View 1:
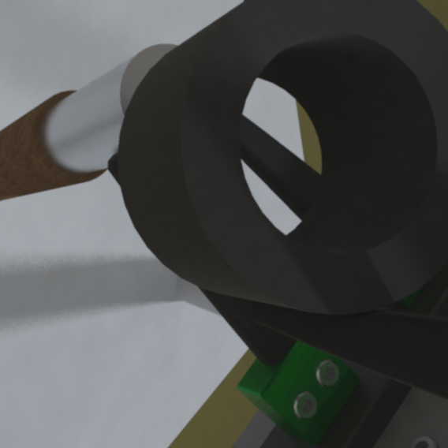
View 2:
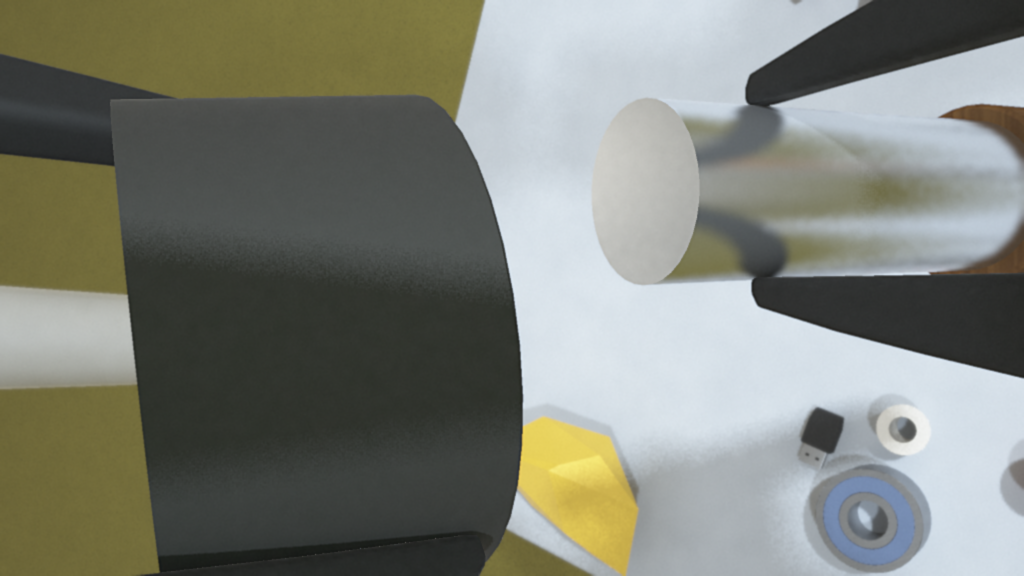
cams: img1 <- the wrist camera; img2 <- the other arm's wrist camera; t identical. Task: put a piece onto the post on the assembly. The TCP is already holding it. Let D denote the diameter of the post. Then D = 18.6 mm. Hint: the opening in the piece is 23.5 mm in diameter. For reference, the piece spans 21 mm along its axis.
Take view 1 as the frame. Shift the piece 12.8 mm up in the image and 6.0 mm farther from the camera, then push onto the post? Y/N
No. Tilt the piece's back end 5 deg farther from the camera, pivoting on its leading end. Then make that move, and push it straight on.
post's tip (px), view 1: (169, 96)
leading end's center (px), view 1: (244, 162)
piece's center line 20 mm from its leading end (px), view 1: (335, 144)
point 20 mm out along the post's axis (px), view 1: (232, 70)
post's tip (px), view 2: (640, 192)
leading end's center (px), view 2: (430, 330)
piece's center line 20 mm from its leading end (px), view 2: (157, 365)
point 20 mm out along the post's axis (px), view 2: (455, 190)
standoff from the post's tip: 25.8 mm
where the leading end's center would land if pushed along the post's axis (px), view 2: (693, 313)
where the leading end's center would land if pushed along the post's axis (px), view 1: (159, 177)
